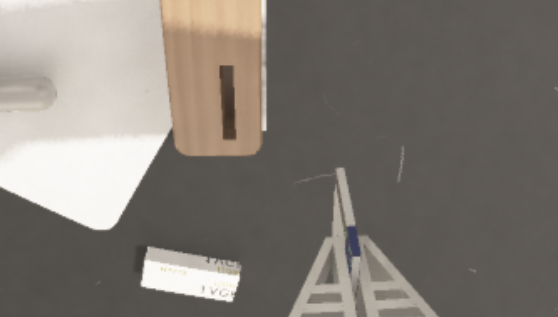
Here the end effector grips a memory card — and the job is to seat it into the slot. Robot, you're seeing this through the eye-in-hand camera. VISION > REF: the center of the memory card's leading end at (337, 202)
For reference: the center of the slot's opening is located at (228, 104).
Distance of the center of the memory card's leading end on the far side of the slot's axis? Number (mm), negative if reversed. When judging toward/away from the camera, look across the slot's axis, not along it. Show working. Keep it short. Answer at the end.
Leading end at (337, 202), slot at (228, 104)
Gap along the axis ≈ 29.3 mm
Pushed straight in, it lands at (327, 142)
Its miss has a component of 43.8 px away from the camera
Scale that way ≈ 2.76 px/mm
Offset = 43.8 / 2.76 = 15.9 mm
=> 15.9
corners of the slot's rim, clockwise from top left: (219, 65), (233, 65), (236, 139), (223, 140)
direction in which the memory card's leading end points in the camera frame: [-0.04, -0.61, 0.79]
